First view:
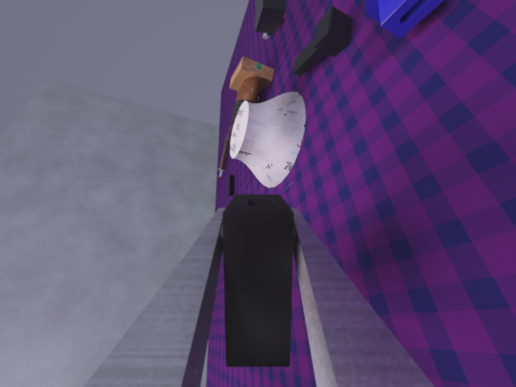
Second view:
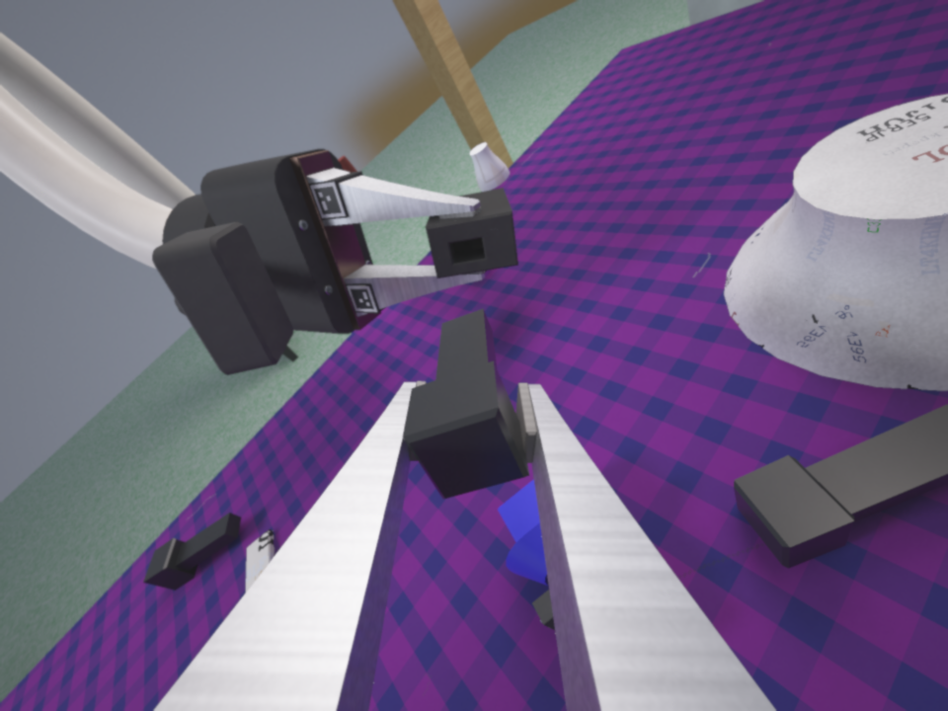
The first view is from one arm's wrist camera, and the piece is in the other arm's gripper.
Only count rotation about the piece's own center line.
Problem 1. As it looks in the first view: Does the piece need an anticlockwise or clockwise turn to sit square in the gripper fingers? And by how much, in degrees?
22° anticlockwise
